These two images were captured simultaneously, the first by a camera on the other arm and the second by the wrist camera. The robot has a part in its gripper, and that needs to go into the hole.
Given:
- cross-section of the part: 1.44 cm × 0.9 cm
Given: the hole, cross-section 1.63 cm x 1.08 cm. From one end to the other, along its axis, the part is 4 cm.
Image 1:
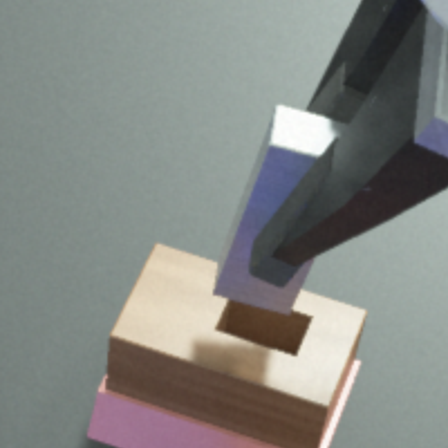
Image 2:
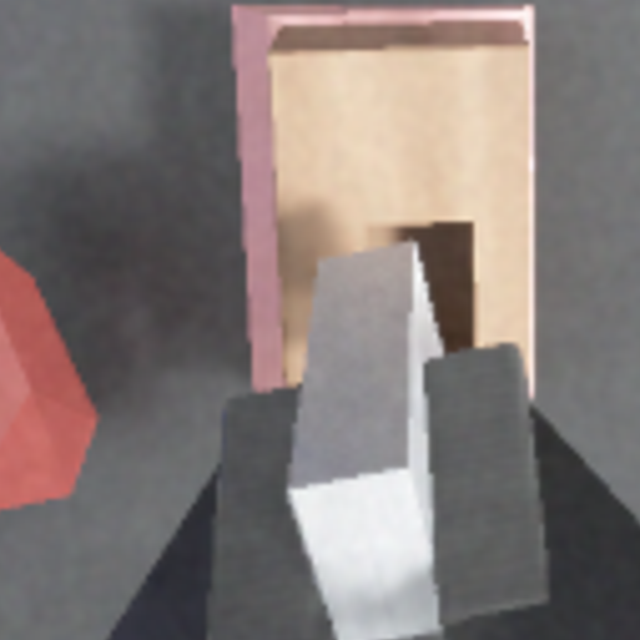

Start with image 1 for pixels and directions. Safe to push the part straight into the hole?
No. Swing the part's rear end 8 deg left, pivoting on its tip. Twist it 12 deg clockwise, as seen from its rear end. Shift the part 3.1 mm right and 2.8 mm away from the camera. Then slide it straight in.
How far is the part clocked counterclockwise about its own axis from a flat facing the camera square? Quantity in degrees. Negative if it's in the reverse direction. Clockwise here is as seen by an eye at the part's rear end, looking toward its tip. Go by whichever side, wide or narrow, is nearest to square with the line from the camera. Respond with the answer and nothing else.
+10
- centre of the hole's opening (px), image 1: [264, 323]
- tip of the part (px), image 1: [253, 287]
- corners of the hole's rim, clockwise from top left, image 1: [232, 289], [313, 316], [296, 357], [213, 330]
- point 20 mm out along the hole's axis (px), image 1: [278, 249]
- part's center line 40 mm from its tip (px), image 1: [316, 135]
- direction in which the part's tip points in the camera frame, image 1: [-0.21, 0.49, 0.85]
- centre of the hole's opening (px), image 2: [421, 301]
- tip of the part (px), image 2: [384, 317]
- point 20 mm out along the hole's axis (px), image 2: [419, 370]
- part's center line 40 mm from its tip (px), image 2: [371, 563]
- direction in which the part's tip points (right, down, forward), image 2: [0.04, -0.42, 0.90]
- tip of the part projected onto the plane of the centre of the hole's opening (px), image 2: [387, 277]
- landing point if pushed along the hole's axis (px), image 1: [245, 331]
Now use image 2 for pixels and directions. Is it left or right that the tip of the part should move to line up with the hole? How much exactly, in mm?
right, 3.5 mm
